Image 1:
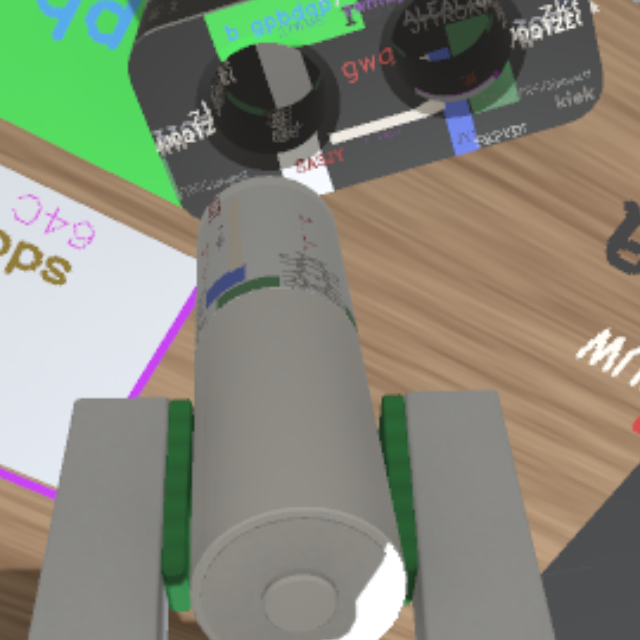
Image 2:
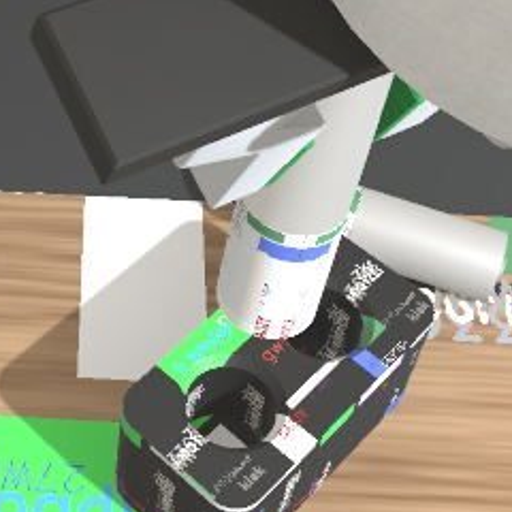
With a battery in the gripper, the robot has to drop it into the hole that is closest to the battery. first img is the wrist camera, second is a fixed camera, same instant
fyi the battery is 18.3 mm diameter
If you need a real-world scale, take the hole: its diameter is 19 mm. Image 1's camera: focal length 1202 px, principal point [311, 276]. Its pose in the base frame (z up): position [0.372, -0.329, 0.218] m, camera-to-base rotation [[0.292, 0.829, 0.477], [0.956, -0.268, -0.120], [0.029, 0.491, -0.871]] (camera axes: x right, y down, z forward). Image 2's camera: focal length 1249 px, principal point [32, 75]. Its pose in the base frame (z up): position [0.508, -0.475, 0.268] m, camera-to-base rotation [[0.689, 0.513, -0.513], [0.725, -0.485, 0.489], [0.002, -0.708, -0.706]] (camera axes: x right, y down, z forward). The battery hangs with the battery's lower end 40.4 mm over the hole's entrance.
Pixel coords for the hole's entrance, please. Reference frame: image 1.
[268, 104]
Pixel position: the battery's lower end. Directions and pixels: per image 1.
[267, 238]
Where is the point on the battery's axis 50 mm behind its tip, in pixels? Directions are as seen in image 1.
[289, 481]
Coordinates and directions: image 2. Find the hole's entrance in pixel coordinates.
[231, 401]
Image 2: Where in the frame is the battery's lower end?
[265, 298]
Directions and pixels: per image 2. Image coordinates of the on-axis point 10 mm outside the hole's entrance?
[237, 375]
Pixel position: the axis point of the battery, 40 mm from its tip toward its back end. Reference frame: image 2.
[307, 148]
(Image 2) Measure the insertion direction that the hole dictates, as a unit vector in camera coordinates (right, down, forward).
[0.00, 0.71, 0.71]
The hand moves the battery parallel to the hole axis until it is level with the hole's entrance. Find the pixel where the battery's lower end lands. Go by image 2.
[239, 412]
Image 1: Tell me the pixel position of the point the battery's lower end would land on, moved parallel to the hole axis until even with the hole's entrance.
[268, 121]
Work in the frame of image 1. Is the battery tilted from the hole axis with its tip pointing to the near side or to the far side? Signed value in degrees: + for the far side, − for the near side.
0
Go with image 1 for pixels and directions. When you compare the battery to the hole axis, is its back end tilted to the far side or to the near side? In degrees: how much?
0 degrees
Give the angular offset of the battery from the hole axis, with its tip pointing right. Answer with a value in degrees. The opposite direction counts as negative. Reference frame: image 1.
-3
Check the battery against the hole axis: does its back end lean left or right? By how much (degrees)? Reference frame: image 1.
Right, 3 degrees
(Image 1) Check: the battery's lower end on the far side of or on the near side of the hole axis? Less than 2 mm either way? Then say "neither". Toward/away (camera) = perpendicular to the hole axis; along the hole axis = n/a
Far side
